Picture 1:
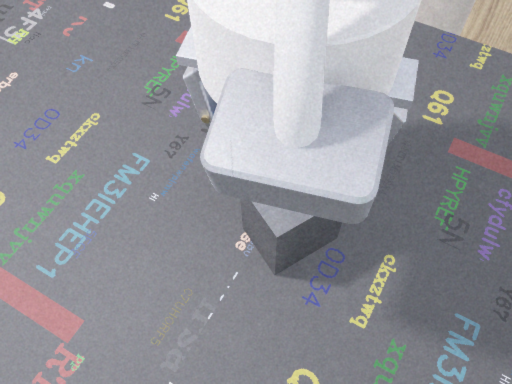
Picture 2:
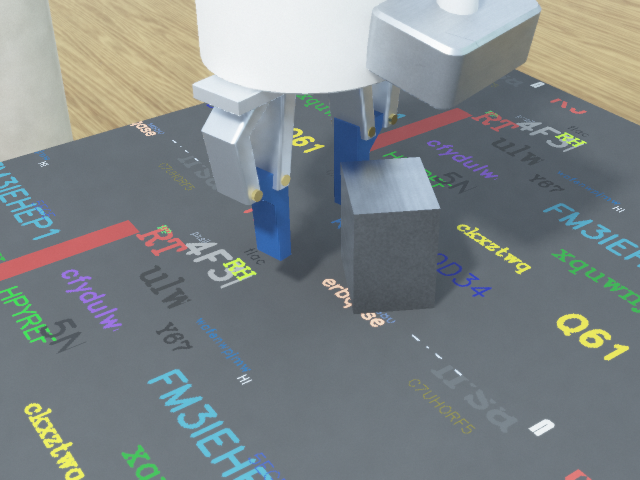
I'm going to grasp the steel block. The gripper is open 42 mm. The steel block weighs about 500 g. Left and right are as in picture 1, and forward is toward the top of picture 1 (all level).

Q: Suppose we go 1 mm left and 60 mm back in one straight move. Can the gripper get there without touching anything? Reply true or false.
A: false
